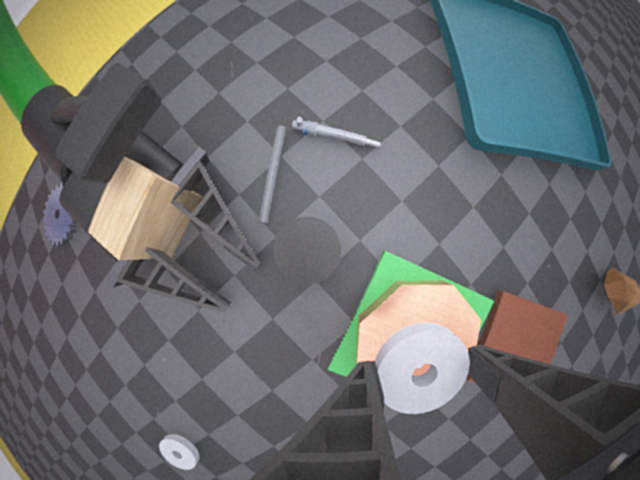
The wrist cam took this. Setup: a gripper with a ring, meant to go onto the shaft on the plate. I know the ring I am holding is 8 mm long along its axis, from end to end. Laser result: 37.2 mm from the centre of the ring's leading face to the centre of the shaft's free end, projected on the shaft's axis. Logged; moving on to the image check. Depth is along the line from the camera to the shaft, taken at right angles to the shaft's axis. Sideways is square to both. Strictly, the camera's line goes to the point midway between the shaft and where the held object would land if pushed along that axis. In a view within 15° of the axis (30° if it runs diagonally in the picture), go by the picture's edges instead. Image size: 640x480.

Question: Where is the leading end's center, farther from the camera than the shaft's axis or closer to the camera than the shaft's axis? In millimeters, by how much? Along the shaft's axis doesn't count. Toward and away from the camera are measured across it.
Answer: Closer, 23 mm

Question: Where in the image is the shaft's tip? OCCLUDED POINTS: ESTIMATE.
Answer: (418, 363)

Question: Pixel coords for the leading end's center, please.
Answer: (418, 364)

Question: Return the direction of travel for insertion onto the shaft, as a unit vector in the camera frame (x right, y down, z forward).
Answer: [0.07, -0.05, 1.00]

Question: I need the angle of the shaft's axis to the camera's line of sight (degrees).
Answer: 32 degrees

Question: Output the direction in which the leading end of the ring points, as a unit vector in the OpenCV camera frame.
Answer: [0.06, -0.05, 1.00]

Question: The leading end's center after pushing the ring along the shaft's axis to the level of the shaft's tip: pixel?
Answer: (398, 329)

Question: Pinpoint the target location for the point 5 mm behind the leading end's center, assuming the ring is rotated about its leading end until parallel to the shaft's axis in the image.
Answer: (422, 371)
